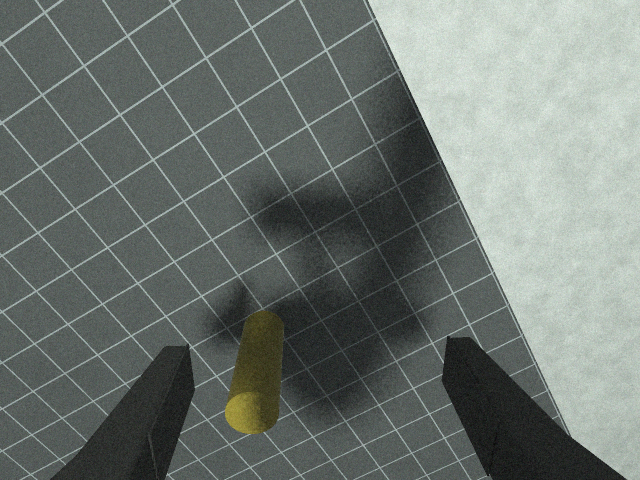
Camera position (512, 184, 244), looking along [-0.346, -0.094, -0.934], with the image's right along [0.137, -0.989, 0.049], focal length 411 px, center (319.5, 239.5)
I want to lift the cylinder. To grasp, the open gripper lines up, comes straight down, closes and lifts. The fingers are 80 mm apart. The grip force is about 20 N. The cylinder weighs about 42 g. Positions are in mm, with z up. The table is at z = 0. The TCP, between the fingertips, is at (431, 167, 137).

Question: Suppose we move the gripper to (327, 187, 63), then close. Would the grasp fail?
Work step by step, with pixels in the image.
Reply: Open fingertips: (182, 431) and (324, 426)
Their height above the table: 63 mm
Way in: clear.
Between the pads: nothing. They close 3 mm to the side of it.
Answer: Yes

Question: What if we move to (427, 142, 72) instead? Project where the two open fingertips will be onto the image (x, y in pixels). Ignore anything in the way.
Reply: (278, 290) and (447, 286)

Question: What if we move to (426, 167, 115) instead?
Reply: (206, 340) and (421, 333)
